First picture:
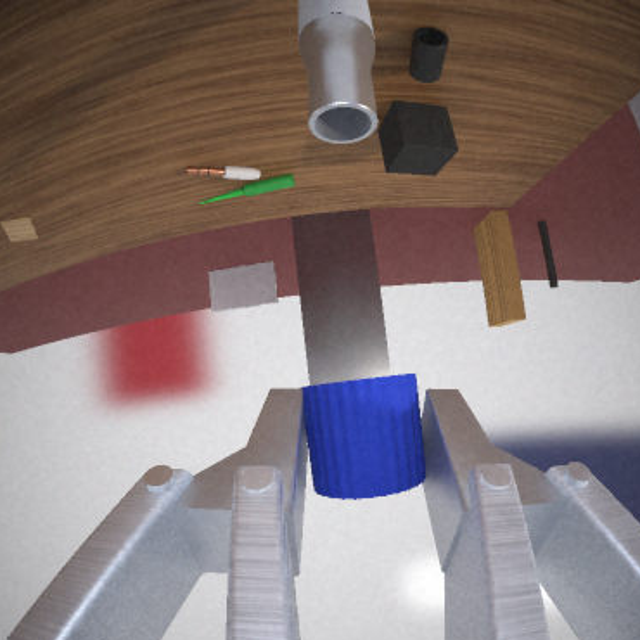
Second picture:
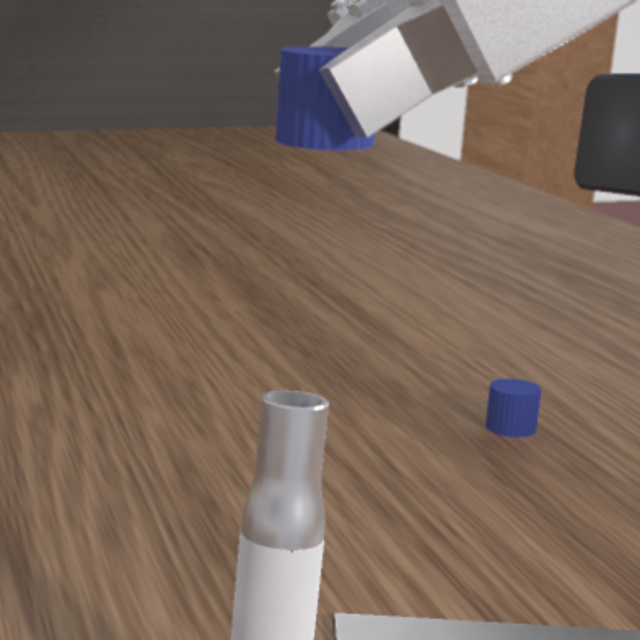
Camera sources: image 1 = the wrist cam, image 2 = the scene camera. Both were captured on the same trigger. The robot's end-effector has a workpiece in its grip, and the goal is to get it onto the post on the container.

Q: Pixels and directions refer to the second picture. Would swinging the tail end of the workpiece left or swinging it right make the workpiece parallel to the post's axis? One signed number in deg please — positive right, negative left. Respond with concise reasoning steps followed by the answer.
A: Leading end at [324, 142]
20 mm back along its center line: [330, 57]
If it were straight, that would be at [332, 57]
The difference has a component of 1.8 px left
At about 4.22 px/mm, that's 1.8 / 4.22 = 0.4 mm
Its tail end leans asin(0.4 / 20) = 1° that way, so its leading end points right
So: +1
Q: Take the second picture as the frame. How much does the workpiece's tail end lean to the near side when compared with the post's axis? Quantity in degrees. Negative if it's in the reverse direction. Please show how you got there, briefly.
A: If it were straight, the workpiece would be seen about 87° from end-on
It's seen about 81° from end-on
Its tail end leans 87 - 81 = 6° to the near side, so its leading end points to the far side
So: +6
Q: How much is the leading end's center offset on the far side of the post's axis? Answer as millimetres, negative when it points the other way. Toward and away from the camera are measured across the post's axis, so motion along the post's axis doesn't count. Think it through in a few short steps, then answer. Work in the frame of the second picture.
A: The second picture: leading end at [324, 142], post at [295, 399]
The first picture: leading end at [358, 380], post at [343, 124]
Let g be the gap along the axis, d the offset away from the second picture's camera, and s the offset to the right in the second picture
s ≈ 1.0 mm
In the second picture it looks 63.0 mm out along the axis: 0.97 g + 0.26 d = 63.0
In the first picture it looks 0.1 mm across the axis (right is positive): -0.91 d + 0.42 s = 0.1
Solving: g = 64.9 mm, d = 0.4 mm
So: +0.4
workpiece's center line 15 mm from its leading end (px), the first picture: [366, 452]
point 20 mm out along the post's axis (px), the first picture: [347, 187]
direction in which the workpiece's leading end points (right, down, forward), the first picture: [-0.12, -0.99, -0.08]
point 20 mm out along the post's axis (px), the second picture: [302, 323]
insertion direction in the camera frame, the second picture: [-0.06, 0.96, 0.26]
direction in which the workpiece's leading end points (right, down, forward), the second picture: [-0.03, 0.94, 0.35]
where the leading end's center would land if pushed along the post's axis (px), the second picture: [299, 399]
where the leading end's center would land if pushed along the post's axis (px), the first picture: [343, 122]
